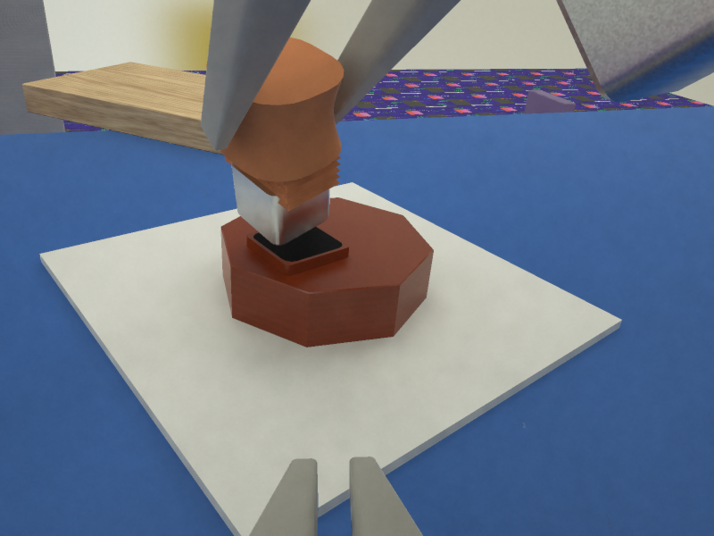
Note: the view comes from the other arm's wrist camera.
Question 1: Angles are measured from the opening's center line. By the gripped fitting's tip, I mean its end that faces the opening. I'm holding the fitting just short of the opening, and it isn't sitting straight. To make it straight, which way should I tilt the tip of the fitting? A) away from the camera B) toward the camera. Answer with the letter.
B
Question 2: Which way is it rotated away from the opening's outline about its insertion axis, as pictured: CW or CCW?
CCW
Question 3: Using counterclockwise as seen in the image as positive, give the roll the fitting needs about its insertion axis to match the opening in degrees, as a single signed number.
-4
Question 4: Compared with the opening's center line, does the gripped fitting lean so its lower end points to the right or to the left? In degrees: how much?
right, 3 deg
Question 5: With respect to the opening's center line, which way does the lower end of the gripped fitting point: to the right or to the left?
right
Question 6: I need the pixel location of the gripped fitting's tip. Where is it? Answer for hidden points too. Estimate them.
(283, 214)
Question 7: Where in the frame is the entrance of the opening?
(297, 240)
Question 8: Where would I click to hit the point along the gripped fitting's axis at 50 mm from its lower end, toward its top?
(277, 105)
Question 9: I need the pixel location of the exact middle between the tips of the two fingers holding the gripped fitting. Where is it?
(269, 128)
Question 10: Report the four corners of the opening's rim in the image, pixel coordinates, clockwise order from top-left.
(249, 235), (305, 220), (346, 245), (288, 263)
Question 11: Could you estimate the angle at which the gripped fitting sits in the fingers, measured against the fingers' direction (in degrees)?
28 deg
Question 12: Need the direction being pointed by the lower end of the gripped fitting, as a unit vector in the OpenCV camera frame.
[-0.04, 0.68, 0.73]
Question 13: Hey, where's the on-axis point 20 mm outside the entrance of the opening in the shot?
(299, 195)
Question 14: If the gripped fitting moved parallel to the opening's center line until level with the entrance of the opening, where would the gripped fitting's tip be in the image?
(283, 240)
